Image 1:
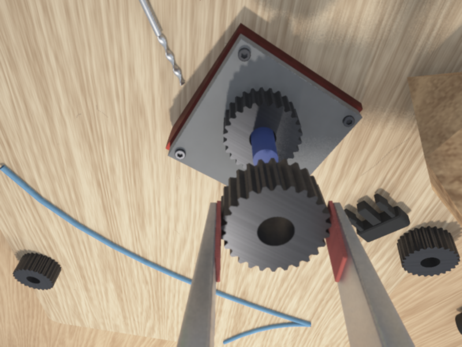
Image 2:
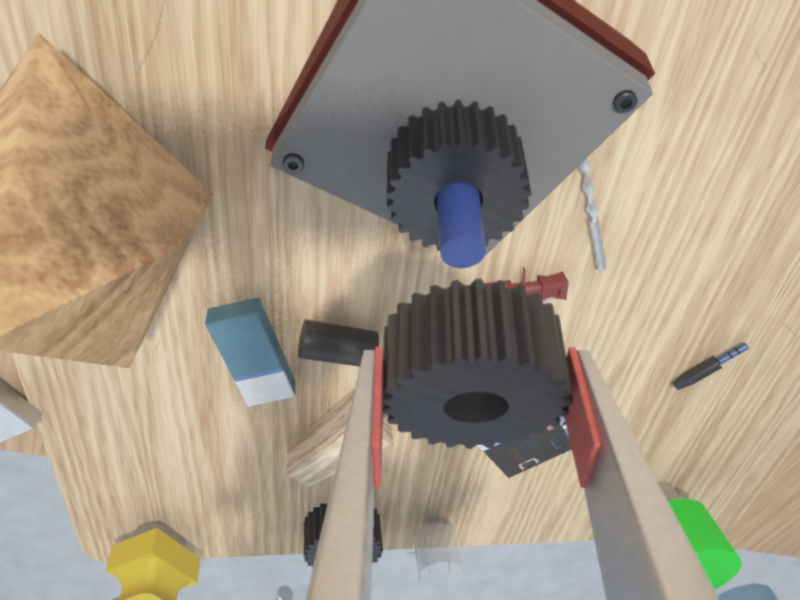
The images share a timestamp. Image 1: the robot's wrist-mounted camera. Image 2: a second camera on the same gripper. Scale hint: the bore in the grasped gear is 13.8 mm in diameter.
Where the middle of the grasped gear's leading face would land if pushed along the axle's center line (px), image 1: (265, 163)

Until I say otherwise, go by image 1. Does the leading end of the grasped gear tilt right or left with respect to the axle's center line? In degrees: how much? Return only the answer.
Left, 1°
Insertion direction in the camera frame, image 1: [0.00, -0.56, 0.83]
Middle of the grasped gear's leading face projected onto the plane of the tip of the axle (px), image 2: (463, 247)
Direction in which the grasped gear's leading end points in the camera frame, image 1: [-0.02, -0.52, 0.85]
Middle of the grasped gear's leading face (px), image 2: (471, 334)

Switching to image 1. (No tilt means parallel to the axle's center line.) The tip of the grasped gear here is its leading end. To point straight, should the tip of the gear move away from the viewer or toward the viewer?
toward

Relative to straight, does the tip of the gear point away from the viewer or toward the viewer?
away

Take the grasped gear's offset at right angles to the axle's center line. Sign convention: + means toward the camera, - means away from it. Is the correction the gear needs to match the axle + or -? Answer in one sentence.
The correction is +.

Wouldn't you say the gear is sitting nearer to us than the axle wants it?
No
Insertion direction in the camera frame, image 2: [0.00, -0.76, 0.65]
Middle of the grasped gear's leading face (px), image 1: (270, 201)
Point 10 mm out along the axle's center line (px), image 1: (267, 172)
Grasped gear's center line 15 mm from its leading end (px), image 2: (475, 391)
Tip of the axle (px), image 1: (265, 160)
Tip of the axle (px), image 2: (462, 252)
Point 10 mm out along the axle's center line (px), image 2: (465, 281)
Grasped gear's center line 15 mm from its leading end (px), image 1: (274, 224)

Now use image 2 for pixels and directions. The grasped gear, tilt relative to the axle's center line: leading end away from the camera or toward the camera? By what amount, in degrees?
Toward, 3°

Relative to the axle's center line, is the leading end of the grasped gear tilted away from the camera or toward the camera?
Toward
